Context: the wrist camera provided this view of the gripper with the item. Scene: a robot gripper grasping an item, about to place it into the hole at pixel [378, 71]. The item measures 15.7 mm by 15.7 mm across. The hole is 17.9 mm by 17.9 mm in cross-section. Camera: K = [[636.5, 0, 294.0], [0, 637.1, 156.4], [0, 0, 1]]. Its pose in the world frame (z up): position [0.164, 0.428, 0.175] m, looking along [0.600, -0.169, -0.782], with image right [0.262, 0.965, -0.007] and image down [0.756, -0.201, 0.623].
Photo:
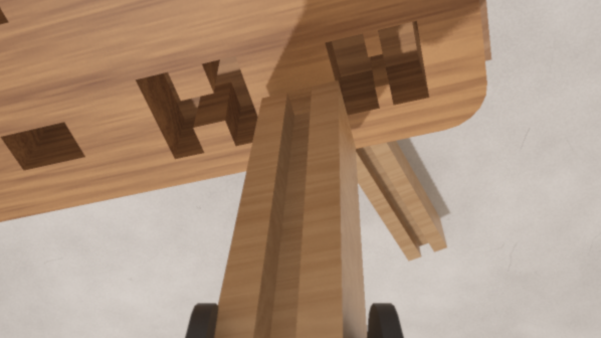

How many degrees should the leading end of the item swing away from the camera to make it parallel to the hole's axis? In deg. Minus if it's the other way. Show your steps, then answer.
If it were straight, the item would be seen about 36° from end-on
It's seen about 28° from end-on
Its rear end leans 36 - 28 = 8° nearer to the camera, so its leading end points further from the camera
=> -8

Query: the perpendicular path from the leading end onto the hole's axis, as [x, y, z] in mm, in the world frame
[-5.9, 15.9, 0.0]

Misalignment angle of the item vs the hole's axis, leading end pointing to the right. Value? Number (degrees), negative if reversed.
2

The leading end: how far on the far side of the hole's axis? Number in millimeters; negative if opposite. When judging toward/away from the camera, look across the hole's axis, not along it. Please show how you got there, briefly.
Leading end at (309, 123), hole at (378, 71)
Gap along the axis ≈ 4.3 mm
Pushed straight in, it lands at (309, 111)
Its miss has a component of 32.9 px further from the camera
Scale that way ≈ 4.11 px/mm
Offset = 32.9 / 4.11 = 8.0 mm
=> 8.0

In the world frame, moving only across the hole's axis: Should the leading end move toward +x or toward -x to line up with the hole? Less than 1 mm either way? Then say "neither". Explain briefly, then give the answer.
Move to the right ≈ 14.9 mm, along [0.14, 0.99, 0.00]
Move further from the camera ≈ -8.0 mm, along [0.99, -0.14, 0.00]
x: 14.9 × 0.14 + -8.0 × 0.99 = -5.8 mm
=> -x

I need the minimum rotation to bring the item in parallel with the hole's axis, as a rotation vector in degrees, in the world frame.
[-1, 8, 0]
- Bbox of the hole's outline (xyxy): [327, 23, 428, 114]
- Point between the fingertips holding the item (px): (294, 331)
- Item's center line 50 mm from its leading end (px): (298, 295)
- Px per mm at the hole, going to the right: 5.0
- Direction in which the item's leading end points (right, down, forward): [0.05, -0.52, 0.85]
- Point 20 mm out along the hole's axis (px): (389, 129)
